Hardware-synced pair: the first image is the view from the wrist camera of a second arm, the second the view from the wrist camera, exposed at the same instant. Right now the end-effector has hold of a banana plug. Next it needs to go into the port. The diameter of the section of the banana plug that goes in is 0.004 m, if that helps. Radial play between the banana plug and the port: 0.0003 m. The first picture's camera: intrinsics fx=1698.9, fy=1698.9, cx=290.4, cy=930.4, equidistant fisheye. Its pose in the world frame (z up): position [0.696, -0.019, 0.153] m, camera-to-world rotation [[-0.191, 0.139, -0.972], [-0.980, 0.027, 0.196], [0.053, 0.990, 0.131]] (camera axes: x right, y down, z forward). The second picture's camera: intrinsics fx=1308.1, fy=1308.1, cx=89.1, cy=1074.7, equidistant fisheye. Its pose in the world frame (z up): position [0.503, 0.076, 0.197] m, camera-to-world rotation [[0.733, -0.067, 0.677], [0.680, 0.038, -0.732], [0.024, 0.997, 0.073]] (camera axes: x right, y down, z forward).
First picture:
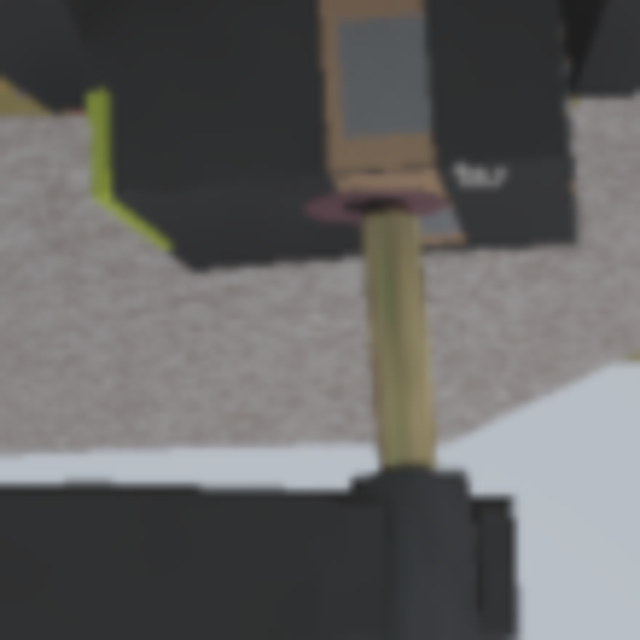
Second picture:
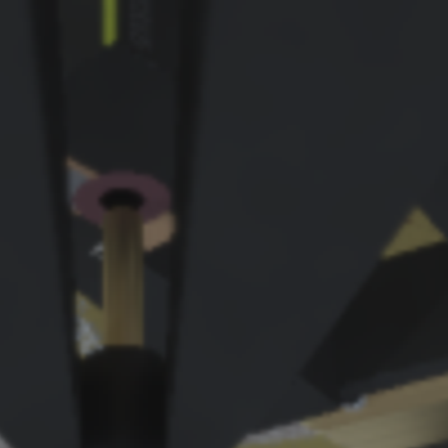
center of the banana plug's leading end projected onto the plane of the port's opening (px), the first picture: (388, 201)
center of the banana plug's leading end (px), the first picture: (388, 212)
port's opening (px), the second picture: (121, 200)
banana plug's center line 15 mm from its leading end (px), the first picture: (405, 430)
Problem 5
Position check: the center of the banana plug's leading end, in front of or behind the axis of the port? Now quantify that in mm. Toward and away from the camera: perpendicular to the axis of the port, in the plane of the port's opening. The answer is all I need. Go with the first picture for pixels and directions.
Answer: in front, 1.1 mm
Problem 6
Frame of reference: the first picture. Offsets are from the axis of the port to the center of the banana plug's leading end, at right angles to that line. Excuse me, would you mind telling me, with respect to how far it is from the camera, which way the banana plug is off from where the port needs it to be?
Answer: Too near the camera
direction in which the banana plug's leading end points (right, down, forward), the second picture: [0.00, -1.00, -0.06]
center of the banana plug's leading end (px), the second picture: (122, 213)
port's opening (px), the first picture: (376, 205)
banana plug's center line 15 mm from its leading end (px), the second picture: (122, 336)
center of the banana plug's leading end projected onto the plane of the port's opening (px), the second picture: (122, 207)
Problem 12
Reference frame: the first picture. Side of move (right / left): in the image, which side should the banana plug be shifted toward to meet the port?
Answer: Left
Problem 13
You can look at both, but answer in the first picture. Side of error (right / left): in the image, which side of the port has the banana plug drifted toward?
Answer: Right
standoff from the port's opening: 0.8 mm
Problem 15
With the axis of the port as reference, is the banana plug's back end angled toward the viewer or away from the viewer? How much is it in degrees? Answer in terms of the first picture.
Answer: toward, 1 degree
